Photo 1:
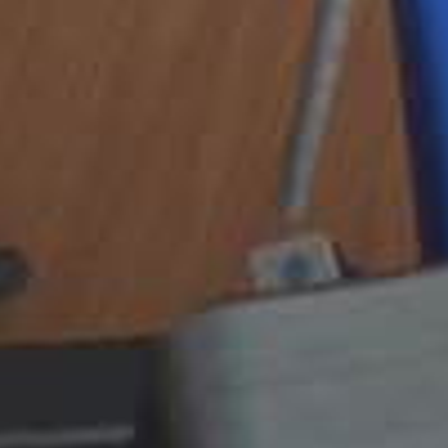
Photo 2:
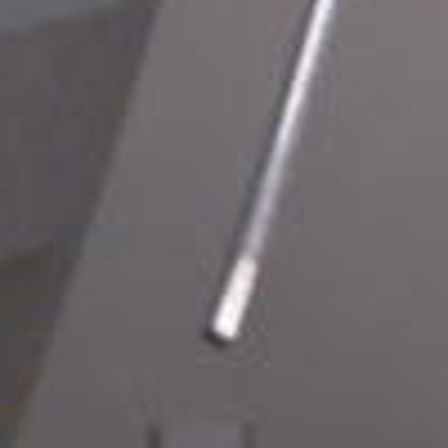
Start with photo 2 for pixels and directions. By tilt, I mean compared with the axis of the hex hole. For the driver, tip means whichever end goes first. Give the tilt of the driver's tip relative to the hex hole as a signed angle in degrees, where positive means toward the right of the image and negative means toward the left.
-17°
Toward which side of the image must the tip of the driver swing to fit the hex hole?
Right
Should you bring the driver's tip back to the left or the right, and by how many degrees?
The right, 17°
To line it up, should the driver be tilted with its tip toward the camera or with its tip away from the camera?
Tilt it 25° with its tip away from the camera.
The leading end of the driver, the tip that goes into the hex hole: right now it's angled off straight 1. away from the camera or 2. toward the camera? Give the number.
2
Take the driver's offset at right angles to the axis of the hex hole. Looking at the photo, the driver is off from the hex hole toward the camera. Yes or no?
No
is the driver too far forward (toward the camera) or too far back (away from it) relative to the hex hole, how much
too far back, 7.9 mm
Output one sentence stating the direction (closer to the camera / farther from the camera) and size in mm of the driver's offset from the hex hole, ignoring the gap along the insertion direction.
The driver is 7.9 mm farther from the camera.
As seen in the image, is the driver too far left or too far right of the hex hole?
Too far right
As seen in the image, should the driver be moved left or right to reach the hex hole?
Left
